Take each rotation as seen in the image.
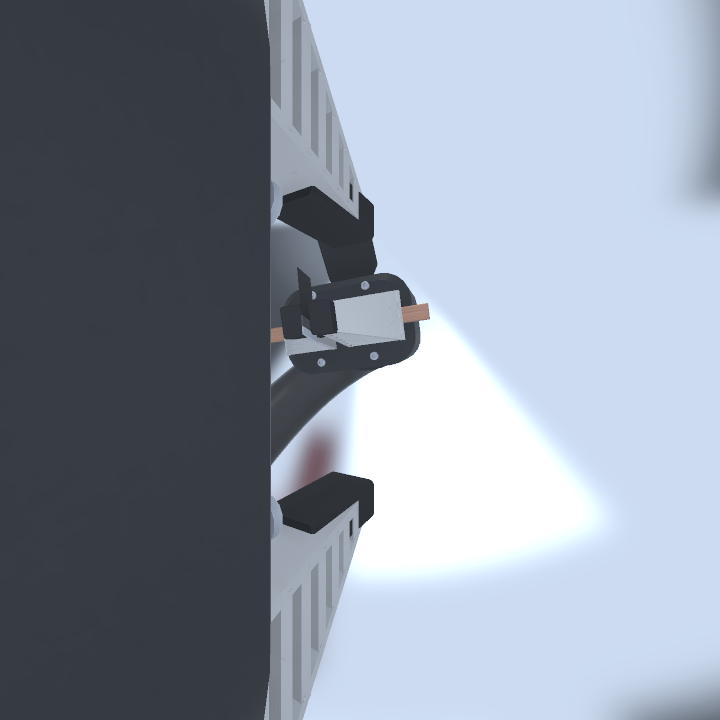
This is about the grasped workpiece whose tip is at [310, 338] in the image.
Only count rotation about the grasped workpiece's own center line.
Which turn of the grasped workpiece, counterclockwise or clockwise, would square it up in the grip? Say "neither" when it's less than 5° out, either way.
clockwise
